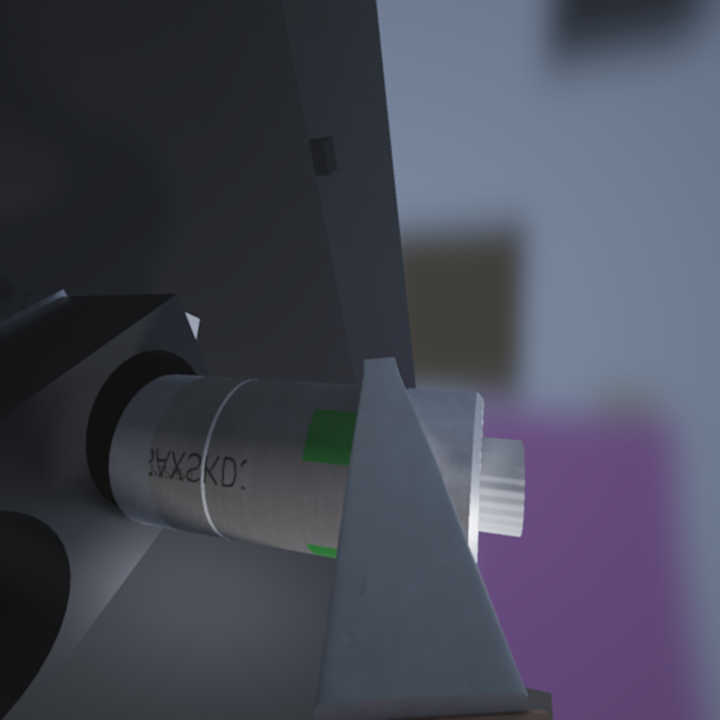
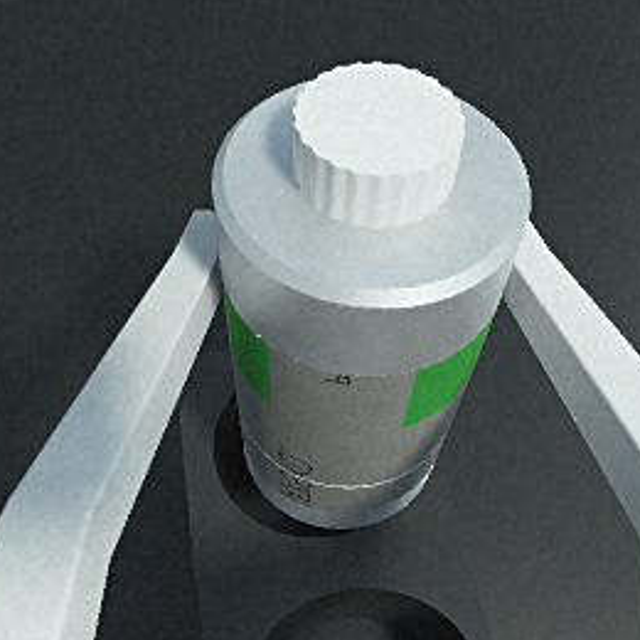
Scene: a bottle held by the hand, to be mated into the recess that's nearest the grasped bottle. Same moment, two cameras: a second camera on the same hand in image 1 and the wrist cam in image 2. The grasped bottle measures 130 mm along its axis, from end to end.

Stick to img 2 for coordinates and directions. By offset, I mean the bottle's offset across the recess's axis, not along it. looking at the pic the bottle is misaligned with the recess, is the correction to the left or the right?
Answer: to the left

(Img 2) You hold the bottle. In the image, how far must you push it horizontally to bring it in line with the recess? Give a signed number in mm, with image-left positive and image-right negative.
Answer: +7.8 mm

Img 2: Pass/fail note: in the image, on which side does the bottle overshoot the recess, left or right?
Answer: Right
